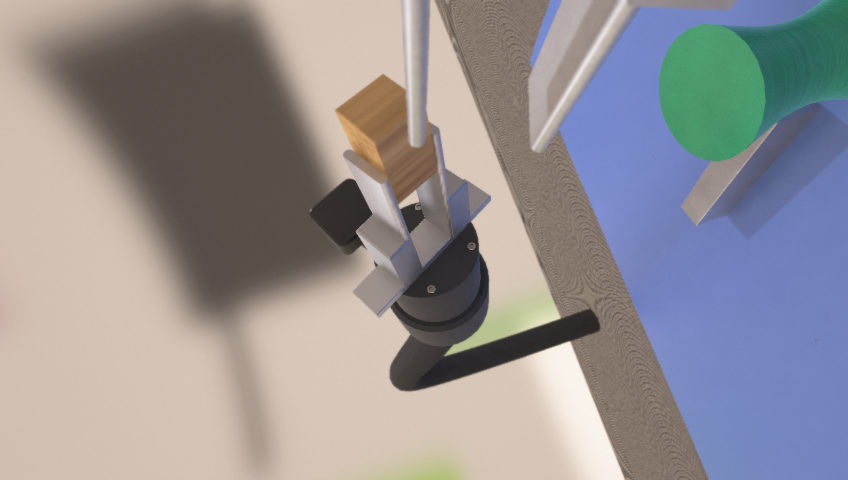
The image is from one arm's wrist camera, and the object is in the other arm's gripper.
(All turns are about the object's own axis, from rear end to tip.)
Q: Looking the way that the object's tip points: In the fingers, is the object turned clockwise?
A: no
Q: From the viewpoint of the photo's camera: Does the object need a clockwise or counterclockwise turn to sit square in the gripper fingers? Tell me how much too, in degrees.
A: counterclockwise, 4°
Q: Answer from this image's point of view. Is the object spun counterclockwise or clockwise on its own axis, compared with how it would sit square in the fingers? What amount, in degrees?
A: clockwise, 4°
